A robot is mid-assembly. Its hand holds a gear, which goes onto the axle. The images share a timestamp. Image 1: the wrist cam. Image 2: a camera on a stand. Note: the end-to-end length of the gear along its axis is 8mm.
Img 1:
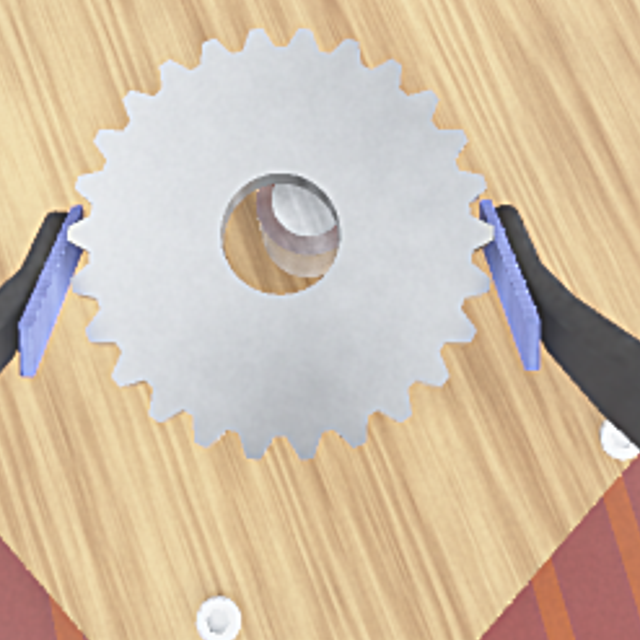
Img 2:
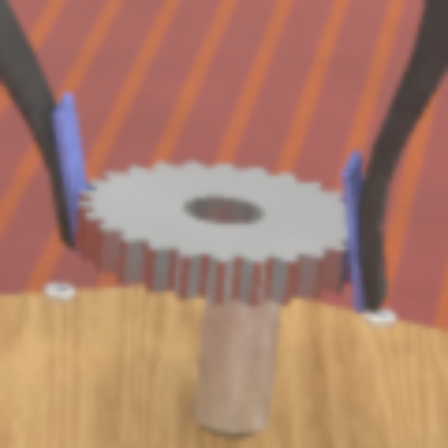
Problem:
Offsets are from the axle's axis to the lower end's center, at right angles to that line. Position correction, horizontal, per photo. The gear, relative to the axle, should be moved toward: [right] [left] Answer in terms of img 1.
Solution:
Right
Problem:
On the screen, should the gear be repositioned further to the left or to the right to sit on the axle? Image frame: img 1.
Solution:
It should be repositioned further to the right.
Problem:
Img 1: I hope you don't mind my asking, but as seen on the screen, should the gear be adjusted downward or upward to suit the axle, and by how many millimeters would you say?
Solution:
Upward, 5.1 mm
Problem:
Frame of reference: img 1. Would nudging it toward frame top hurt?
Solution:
No
